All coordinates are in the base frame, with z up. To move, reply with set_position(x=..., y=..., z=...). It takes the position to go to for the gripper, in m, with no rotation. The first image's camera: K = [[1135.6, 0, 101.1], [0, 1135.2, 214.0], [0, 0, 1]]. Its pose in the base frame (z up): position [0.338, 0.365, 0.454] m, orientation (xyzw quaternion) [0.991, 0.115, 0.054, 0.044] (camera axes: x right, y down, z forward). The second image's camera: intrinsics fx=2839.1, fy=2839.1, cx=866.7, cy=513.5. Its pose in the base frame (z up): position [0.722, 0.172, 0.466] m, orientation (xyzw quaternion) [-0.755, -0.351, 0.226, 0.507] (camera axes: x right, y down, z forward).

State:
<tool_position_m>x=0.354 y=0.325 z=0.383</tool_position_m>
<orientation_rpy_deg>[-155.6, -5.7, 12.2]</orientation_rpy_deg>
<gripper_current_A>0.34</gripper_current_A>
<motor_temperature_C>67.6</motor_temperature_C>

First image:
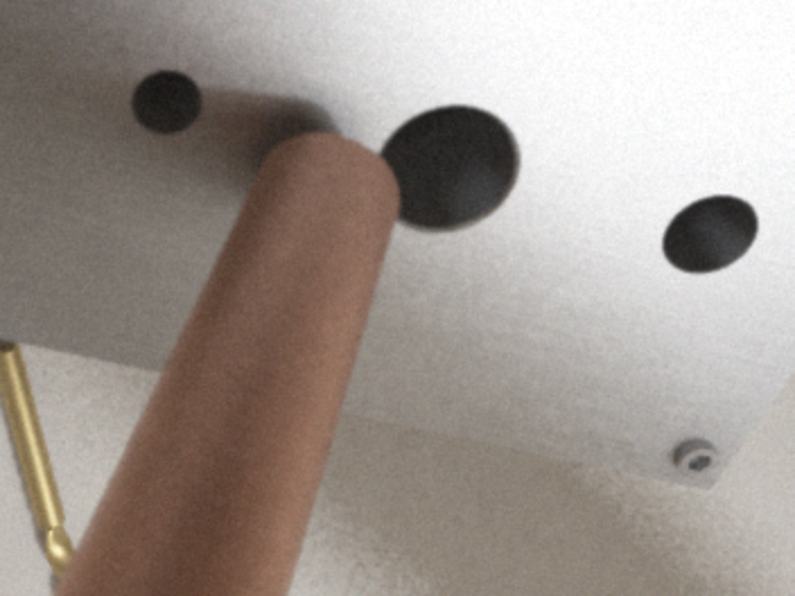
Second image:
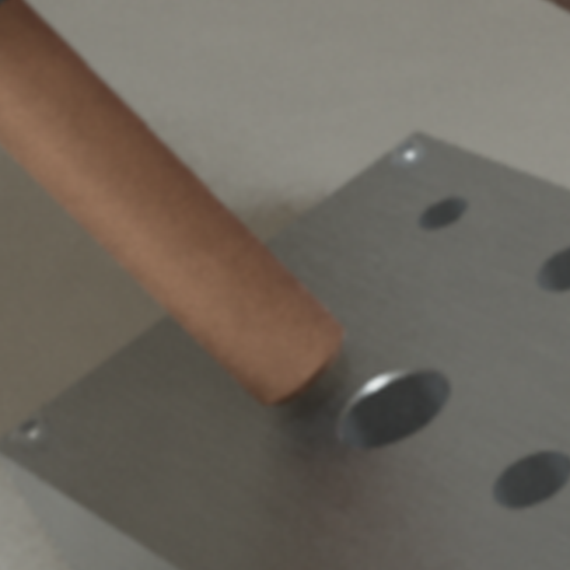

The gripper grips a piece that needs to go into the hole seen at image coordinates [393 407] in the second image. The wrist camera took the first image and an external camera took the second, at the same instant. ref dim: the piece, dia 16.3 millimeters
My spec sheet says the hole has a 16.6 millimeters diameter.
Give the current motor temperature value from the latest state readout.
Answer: 67.6 C
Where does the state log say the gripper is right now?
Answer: x=0.354 y=0.325 z=0.383
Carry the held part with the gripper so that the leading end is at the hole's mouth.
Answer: set_position(x=0.368, y=0.330, z=0.381)
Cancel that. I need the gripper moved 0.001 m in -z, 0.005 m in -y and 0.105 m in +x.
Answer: set_position(x=0.459, y=0.320, z=0.382)
